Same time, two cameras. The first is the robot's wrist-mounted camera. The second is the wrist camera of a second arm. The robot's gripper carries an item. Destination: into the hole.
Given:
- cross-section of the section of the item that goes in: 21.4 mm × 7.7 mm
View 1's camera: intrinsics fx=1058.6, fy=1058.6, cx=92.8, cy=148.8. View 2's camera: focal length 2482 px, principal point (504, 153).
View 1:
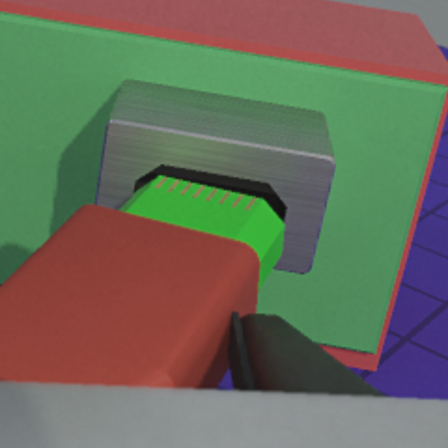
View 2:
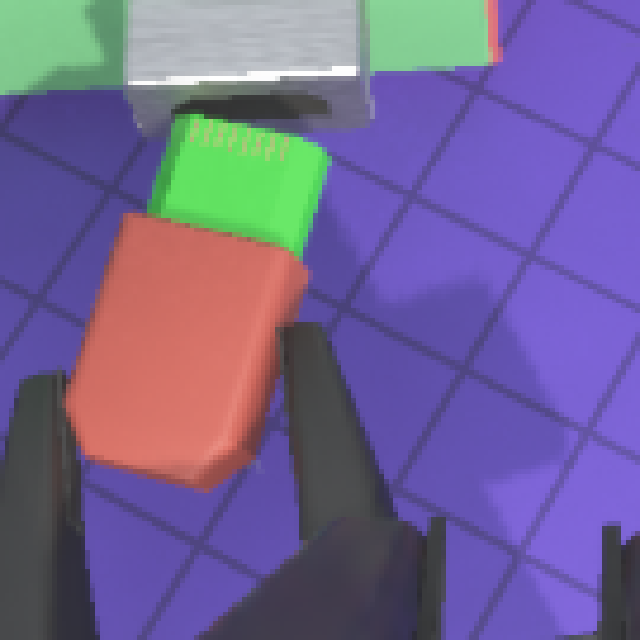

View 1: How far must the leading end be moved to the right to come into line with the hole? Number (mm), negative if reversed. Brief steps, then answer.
Leading end at (209, 210), hole at (209, 199)
Gap along the axis ≈ 3.9 mm
Pushed straight in, it lands at (210, 199)
Its miss has a component of 0.8 px to the right
Scale that way ≈ 7.12 px/mm
Offset = 0.8 / 7.12 = 0.1 mm
So: -0.1
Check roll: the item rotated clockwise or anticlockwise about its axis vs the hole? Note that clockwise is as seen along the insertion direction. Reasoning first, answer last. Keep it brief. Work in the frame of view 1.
Across its leading end, its midline runs from (139, 193) to (284, 228)
Matched to the hole, that would run from (139, 186) to (283, 235)
So it's rolled about 6° anticlockwise
So: Anticlockwise
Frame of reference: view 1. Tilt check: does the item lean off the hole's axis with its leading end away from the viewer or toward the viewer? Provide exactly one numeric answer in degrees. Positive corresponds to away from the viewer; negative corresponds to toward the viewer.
-6
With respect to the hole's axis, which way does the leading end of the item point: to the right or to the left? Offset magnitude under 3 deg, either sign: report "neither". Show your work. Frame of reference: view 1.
Leading end at (209, 210)
30 mm back along its center line: (116, 328)
If it were straight, that would be at (201, 320)
The difference has a component of 86.1 px to the left
At about 8.83 px/mm, that's 86.1 / 8.83 = 9.8 mm
Its back end leans asin(9.8 / 30) = 19° that way, so its leading end points to the right
So: Right
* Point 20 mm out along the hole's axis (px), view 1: (205, 263)
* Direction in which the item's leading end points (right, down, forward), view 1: [0.45, -0.41, 0.80]
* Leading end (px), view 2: (251, 133)
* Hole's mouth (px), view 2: (249, 107)
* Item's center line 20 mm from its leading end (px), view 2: (208, 271)
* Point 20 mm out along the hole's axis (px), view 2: (251, 242)
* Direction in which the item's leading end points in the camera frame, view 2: [0.26, -0.93, 0.26]
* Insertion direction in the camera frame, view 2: [-0.05, -0.91, 0.41]
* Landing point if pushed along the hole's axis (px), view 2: (250, 107)
